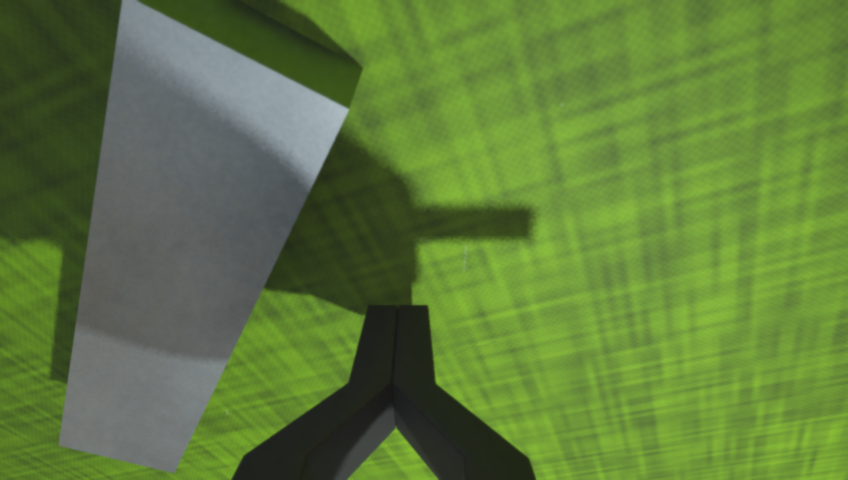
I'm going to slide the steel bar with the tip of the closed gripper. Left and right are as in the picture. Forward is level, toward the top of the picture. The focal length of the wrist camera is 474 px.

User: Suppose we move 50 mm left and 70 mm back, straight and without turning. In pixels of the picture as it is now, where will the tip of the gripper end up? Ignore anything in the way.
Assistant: (274, 450)

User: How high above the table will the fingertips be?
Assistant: 12 mm

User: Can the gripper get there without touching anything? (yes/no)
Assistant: yes
